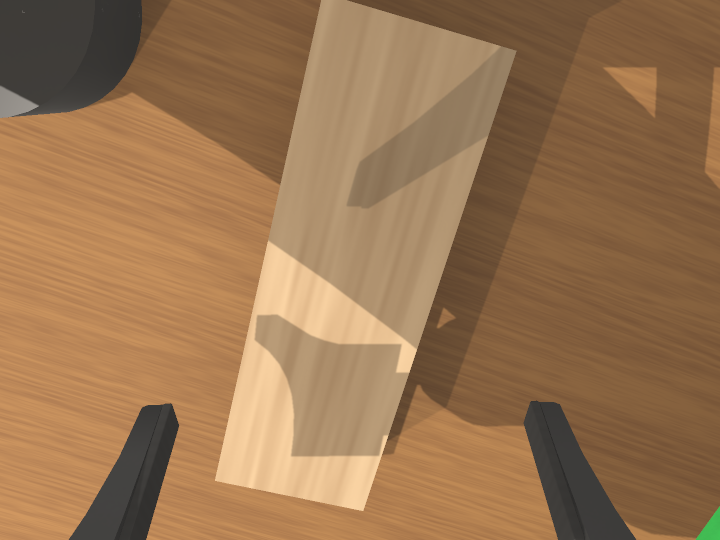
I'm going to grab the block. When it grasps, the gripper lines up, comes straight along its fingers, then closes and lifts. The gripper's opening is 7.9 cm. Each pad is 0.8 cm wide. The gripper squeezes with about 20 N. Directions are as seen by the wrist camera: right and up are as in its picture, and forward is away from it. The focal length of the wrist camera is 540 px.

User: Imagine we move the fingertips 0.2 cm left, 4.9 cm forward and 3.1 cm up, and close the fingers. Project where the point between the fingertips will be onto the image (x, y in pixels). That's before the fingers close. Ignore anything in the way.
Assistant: (347, 274)

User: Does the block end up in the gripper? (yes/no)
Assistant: yes

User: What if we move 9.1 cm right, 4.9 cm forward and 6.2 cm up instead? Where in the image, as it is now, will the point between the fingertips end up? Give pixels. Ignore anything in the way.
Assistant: (640, 175)

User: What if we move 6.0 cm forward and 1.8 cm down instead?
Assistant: (354, 417)

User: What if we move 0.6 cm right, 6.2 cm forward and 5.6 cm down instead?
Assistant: (372, 527)

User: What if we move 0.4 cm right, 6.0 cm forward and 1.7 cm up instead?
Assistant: (367, 316)

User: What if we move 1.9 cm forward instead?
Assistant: (353, 393)
